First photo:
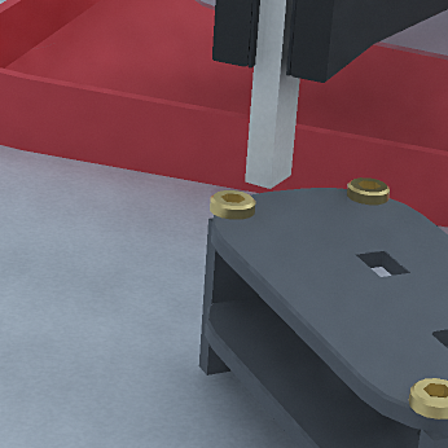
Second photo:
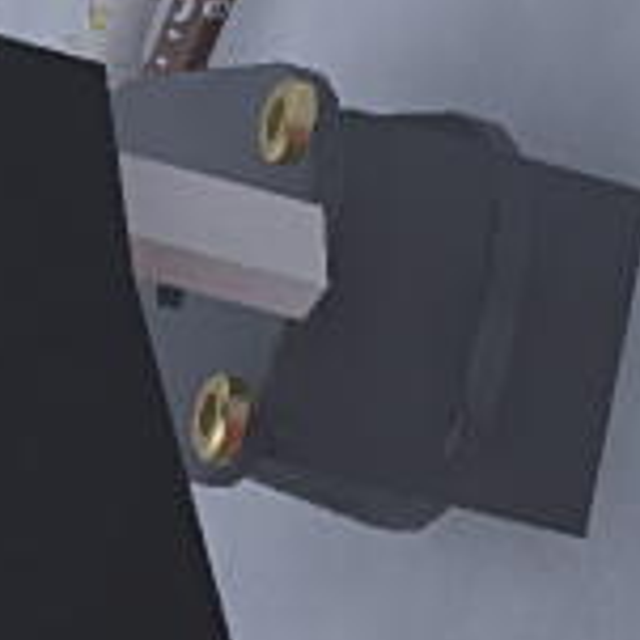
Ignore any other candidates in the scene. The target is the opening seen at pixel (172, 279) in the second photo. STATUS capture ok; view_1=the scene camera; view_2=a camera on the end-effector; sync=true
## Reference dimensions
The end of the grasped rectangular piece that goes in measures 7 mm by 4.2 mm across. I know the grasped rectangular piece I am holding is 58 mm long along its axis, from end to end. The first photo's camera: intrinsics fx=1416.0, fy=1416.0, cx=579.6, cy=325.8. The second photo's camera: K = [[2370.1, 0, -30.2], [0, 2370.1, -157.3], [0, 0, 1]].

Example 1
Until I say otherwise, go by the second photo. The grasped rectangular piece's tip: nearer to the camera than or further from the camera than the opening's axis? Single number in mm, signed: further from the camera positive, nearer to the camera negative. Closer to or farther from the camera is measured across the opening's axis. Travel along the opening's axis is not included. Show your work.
The second photo: tip at [312, 263], opening at [172, 279]
The first photo: tip at [268, 178], opening at [382, 263]
Let g be the gap along the axis, d the offset away from the second photo's camera, and s the offset downward in the second photo
s ≈ -3.9 mm
In the second photo it looks -9.4 mm out along the axis: 0.95 g + 0.31 d = -9.4
In the first photo it looks 10.8 mm out along the axis: 0.9 g - 0.37 d + 0.22 s = 10.8
Solving: g = 0.2 mm, d = -31.0 mm
=> -31.0
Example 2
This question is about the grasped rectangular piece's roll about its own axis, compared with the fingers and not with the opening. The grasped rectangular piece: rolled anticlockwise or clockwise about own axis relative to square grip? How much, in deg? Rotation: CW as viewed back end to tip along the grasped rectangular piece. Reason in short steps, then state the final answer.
Across its tip, its midline runs from [310, 223] to [314, 303]
Square in the fingers, that would run from [306, 229] to [318, 297]
So it's rolled about 10° clockwise
=> Clockwise, 10°
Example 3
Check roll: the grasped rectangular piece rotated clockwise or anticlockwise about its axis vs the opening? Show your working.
Across its tip, its midline runs from [310, 223] to [314, 303]
Matched to the opening, that would run from [295, 260] to [330, 265]
So it's rolled about 53° clockwise
=> Clockwise
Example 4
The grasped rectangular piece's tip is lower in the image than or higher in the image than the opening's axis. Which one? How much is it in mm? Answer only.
Higher, 3.9 mm
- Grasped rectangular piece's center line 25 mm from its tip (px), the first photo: [281, 22]
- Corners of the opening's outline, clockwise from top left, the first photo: [355, 253], [383, 250], [409, 272], [381, 276]
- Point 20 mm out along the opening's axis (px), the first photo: [399, 131]
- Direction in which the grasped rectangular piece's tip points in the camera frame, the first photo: [-0.18, 0.88, 0.45]
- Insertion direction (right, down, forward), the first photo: [-0.18, 0.88, 0.45]
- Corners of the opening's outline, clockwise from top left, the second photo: [165, 250], [192, 253], [179, 309], [152, 304]
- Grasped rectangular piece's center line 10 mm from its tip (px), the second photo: [183, 228]
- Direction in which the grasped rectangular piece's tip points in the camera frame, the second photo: [0.94, 0.28, 0.18]
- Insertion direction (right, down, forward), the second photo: [0.94, 0.28, 0.18]
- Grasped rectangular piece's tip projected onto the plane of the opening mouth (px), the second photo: [314, 263]
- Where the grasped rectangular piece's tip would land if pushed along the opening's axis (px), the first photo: [268, 179]
